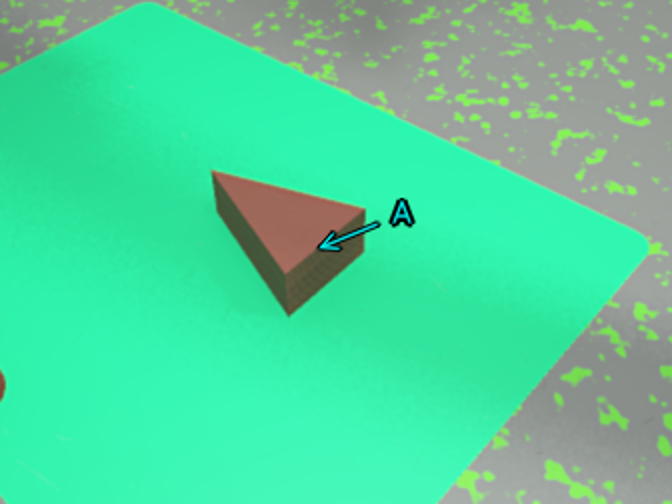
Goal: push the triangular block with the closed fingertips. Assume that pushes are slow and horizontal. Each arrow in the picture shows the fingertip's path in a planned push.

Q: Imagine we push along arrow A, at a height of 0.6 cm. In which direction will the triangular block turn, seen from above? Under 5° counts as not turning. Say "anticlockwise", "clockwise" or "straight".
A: clockwise

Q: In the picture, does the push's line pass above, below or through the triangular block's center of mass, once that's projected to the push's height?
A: Below it

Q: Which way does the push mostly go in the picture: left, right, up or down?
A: left
